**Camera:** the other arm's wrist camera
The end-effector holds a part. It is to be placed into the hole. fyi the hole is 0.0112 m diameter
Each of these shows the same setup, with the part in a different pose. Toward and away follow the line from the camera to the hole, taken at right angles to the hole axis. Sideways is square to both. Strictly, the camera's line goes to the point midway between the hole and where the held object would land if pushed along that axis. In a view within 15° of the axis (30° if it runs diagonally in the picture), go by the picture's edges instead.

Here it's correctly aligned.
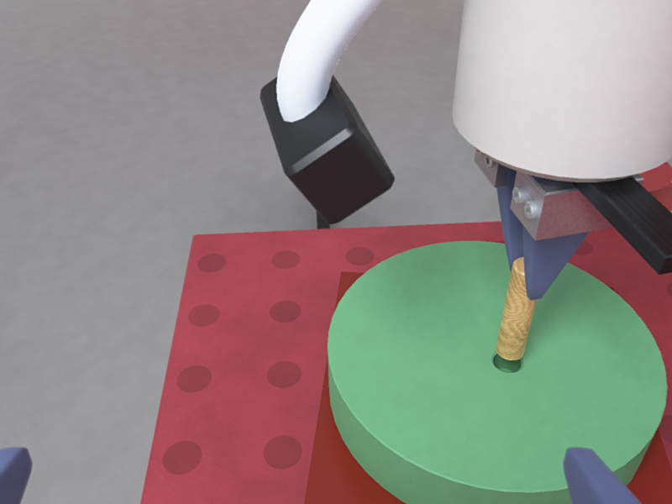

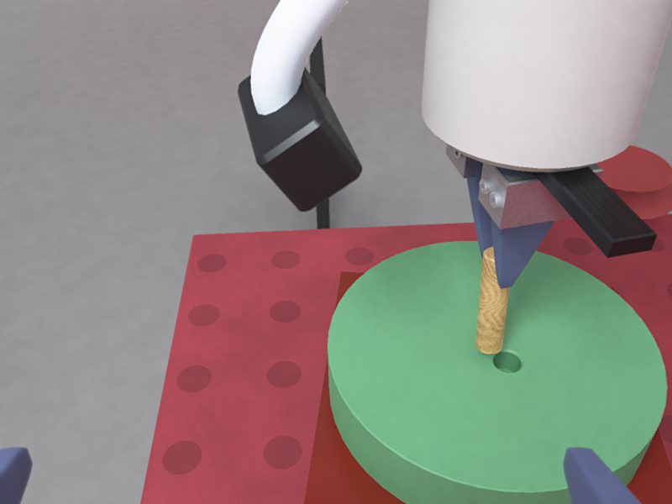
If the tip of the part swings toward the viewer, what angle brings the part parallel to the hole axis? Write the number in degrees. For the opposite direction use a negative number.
-6
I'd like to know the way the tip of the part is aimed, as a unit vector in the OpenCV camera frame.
[0.05, 0.85, 0.53]

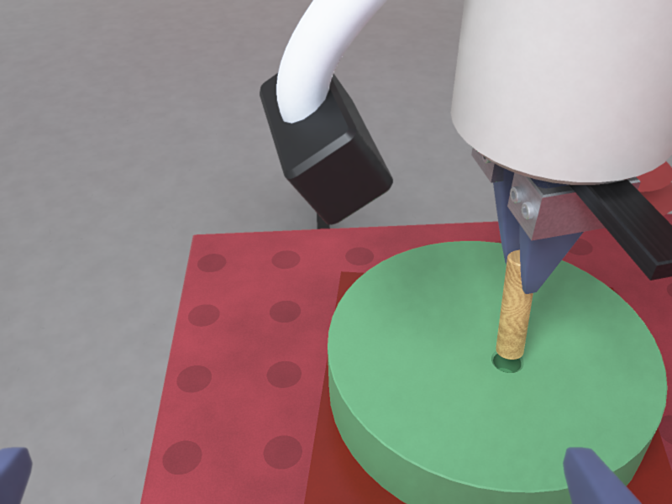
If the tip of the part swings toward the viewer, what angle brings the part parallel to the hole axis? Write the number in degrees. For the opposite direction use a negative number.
-6
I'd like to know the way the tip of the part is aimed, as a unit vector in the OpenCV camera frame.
[0.04, 0.84, 0.54]

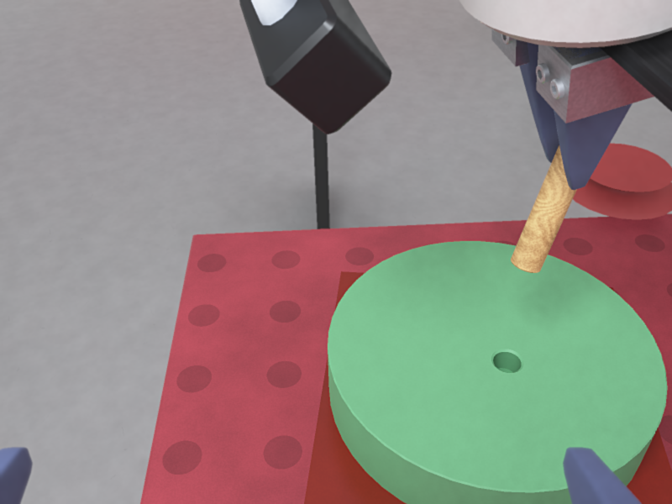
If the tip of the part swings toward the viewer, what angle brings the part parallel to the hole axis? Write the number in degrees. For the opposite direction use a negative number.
-18
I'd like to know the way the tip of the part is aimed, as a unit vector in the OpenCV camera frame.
[-0.26, 0.87, 0.42]

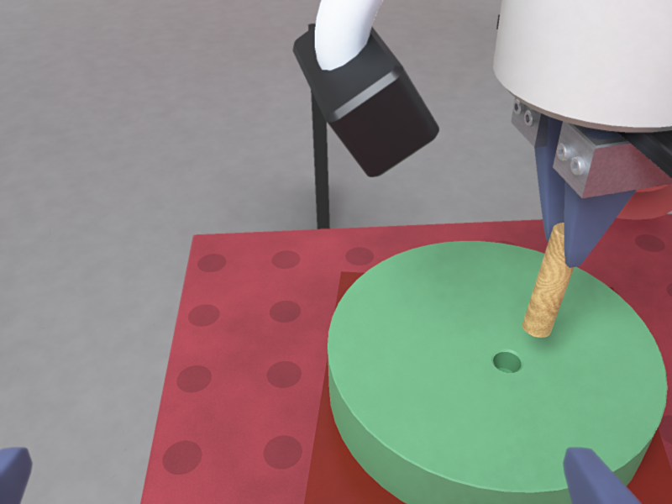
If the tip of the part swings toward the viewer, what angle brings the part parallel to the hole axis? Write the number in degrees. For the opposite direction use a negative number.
-7
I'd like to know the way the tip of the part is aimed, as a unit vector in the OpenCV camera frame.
[-0.08, 0.82, 0.56]

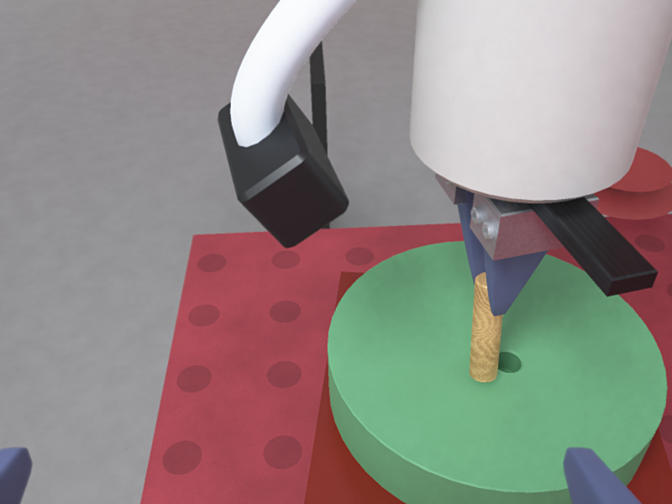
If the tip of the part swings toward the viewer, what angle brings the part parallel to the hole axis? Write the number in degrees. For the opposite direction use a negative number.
-7
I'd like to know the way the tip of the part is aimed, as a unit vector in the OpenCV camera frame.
[0.06, 0.85, 0.52]

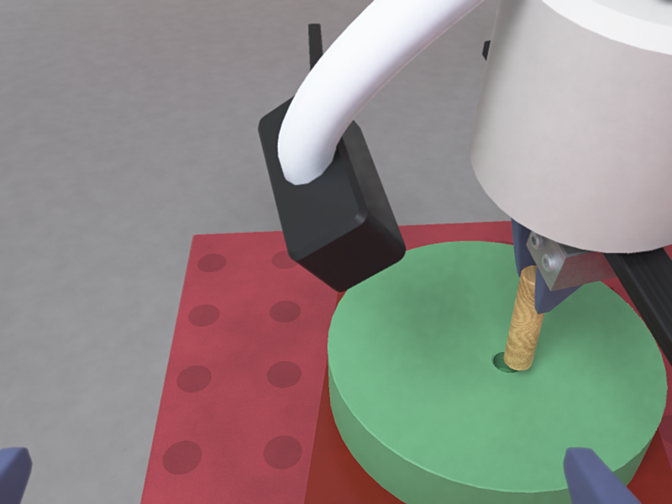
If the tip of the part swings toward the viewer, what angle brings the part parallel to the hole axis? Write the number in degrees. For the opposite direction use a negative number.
0
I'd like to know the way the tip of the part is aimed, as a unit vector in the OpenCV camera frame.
[0.03, 0.77, 0.64]

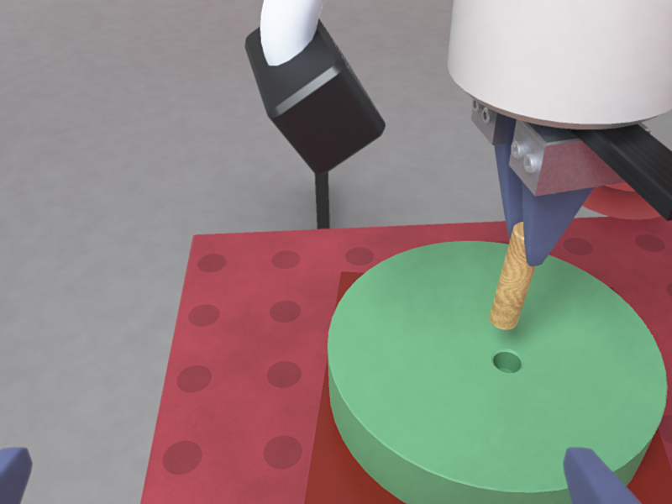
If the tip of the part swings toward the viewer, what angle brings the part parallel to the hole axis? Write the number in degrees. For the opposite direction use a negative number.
1
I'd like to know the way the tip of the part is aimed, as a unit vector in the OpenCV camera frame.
[-0.03, 0.75, 0.66]
